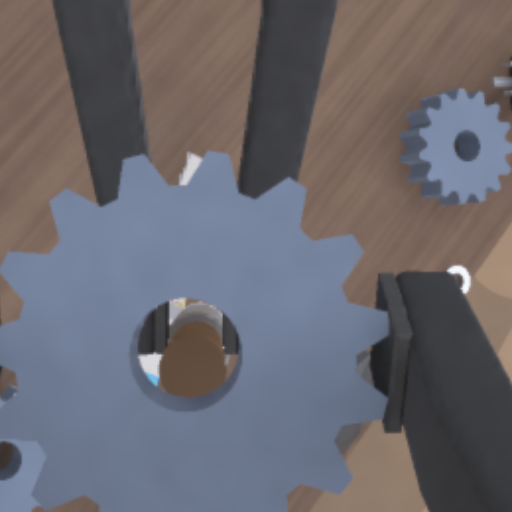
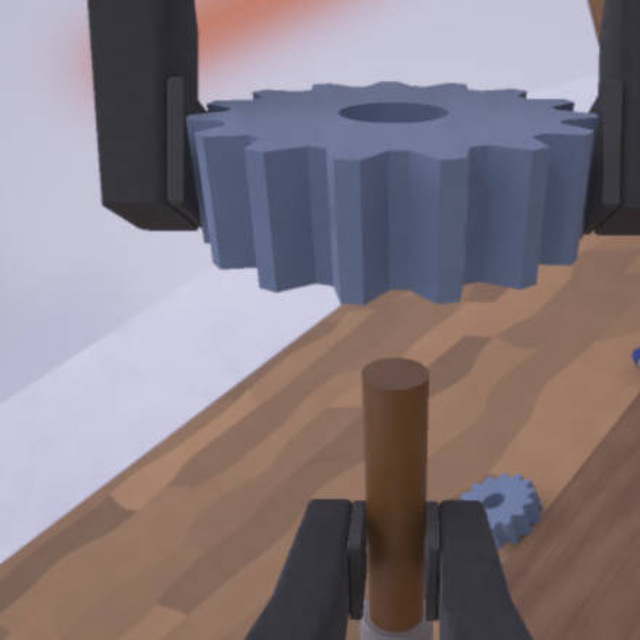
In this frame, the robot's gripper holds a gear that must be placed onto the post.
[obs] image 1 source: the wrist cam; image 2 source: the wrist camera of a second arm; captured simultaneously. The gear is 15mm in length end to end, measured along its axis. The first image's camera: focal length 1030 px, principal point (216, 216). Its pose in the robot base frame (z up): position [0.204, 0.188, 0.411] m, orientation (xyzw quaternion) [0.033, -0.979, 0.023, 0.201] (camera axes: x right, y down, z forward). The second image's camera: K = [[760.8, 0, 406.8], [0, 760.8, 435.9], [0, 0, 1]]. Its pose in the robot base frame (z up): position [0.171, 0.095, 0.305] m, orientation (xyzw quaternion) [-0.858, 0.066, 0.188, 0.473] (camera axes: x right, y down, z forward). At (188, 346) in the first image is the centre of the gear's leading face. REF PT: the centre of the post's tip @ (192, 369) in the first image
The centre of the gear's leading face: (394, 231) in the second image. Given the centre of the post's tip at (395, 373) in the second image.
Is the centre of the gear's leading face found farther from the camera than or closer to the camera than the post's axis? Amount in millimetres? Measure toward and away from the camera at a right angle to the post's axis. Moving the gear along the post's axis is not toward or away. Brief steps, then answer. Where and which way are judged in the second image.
Leading end at (394, 231), post at (395, 373)
Gap along the axis ≈ 25.1 mm
Pushed straight on, it lands at (395, 390)
Its miss has a component of 16.7 px closer to the camera
Scale that way ≈ 3.04 px/mm
Offset = 16.7 / 3.04 = 5.5 mm
So: 5.5 mm closer
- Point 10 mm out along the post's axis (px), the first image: (191, 375)
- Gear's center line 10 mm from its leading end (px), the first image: (186, 351)
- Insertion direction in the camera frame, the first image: [-0.01, 0.06, 1.00]
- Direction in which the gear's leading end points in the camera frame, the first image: [-0.01, 0.06, 1.00]
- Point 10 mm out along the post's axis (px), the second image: (394, 316)
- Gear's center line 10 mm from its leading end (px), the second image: (393, 156)
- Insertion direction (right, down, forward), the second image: [0.00, 0.84, 0.55]
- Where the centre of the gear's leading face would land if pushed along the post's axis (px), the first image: (191, 336)

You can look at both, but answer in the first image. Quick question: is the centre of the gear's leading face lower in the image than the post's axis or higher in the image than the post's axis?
Higher

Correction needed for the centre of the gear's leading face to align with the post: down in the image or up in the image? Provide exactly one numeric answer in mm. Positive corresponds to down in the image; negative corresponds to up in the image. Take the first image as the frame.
+5.5
